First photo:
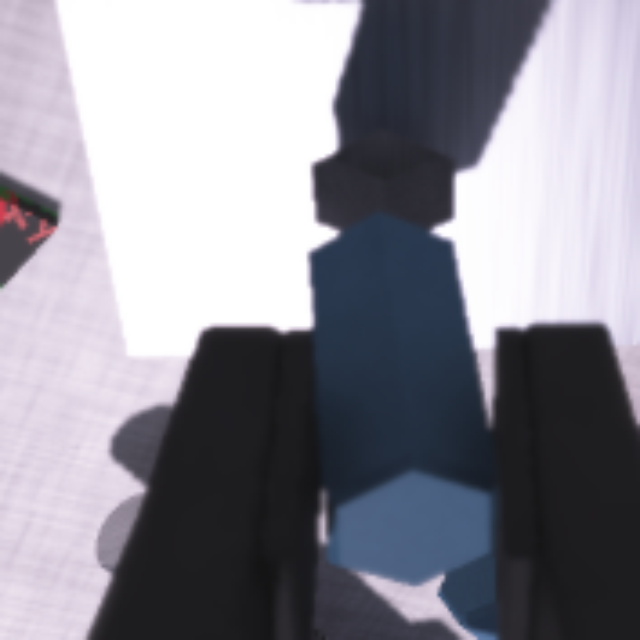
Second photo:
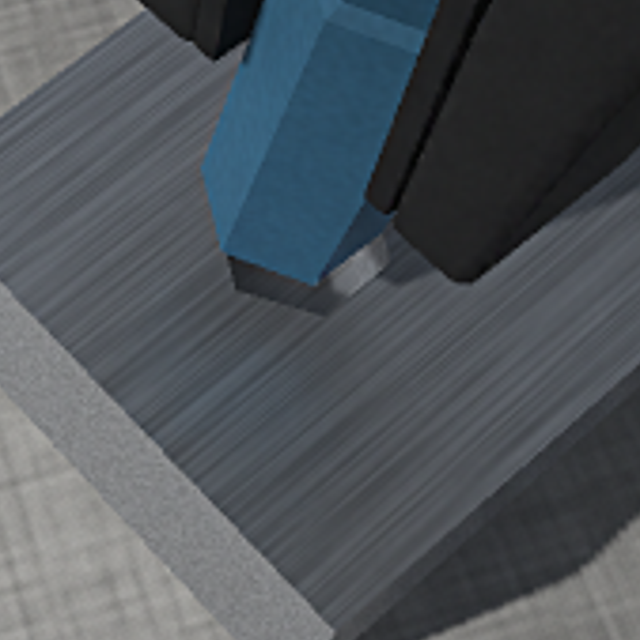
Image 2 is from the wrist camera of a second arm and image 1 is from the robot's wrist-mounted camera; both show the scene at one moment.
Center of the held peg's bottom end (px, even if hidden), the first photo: (380, 271)
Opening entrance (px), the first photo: (383, 192)
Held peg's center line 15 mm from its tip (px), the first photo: (396, 389)
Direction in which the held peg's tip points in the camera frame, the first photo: [-0.11, -0.58, 0.81]
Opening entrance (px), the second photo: (302, 236)
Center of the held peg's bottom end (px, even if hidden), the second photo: (288, 206)
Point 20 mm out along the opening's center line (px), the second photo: (341, 97)
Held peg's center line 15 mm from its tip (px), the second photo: (344, 95)
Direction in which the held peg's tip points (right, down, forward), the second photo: [-0.10, 0.32, 0.94]
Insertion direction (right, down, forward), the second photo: [0.03, 0.33, 0.94]
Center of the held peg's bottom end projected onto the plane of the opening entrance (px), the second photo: (276, 252)
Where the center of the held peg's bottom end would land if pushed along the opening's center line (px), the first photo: (380, 213)
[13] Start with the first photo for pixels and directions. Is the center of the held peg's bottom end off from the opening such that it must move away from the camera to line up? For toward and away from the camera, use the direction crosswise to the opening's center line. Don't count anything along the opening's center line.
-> No
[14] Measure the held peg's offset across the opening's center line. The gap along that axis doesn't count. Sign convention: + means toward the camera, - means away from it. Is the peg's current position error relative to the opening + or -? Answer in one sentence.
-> The error is -.
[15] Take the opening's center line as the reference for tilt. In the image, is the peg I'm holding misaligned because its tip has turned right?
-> No
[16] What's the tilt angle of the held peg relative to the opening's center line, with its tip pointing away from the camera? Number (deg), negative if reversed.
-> 6
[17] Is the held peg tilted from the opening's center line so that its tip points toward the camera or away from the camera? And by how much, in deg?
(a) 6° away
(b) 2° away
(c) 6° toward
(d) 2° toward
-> a
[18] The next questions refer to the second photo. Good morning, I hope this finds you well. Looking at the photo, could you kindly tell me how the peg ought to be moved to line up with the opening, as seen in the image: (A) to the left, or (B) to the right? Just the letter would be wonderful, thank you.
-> B
